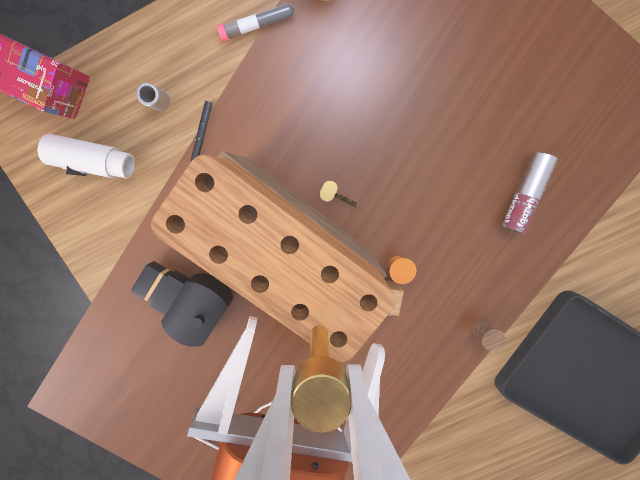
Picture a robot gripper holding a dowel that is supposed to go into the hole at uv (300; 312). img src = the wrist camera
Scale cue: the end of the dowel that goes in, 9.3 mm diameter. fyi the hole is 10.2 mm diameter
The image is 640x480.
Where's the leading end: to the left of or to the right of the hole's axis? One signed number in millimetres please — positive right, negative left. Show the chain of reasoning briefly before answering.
Leading end at [319, 333], hole at [300, 312]
Gap along the axis ≈ 12.2 mm
Pushed straight in, it lands at [318, 323]
Its miss has a component of 18.9 px right
Scale that way ≈ 1.77 px/mm
Offset = 18.9 / 1.77 = 10.7 mm
Final answer: +10.7

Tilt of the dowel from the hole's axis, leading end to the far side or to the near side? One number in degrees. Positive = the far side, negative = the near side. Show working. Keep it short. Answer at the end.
If it were straight, the dowel would be seen about 25° from end-on
It's seen about 19° from end-on
Its tail end leans 25 - 19 = 6° to the near side, so its leading end points to the far side
Final answer: +6

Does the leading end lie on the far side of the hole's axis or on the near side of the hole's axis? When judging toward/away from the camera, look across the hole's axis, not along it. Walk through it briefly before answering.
Leading end at [319, 333], hole at [300, 312]
Gap along the axis ≈ 12.2 mm
Pushed straight in, it lands at [318, 323]
Its miss has a component of 11.2 px to the far side
Scale that way ≈ 1.67 px/mm
Offset = 11.2 / 1.67 = 6.7 mm
Final answer: Far side

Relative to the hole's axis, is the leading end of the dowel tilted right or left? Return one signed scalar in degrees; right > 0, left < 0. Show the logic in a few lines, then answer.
Leading end at [319, 333]
50 mm back along its center line: [320, 376]
If it were straight, that would be at [322, 389]
The difference has a component of 1.9 px left
At about 2.54 px/mm, that's 1.9 / 2.54 = 0.7 mm
Its tail end leans asin(0.7 / 50) = 1° that way, so its leading end points right
Final answer: +1

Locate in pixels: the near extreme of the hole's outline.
[300, 303]

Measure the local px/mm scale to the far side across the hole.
1.7

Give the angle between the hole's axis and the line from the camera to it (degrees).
22 degrees
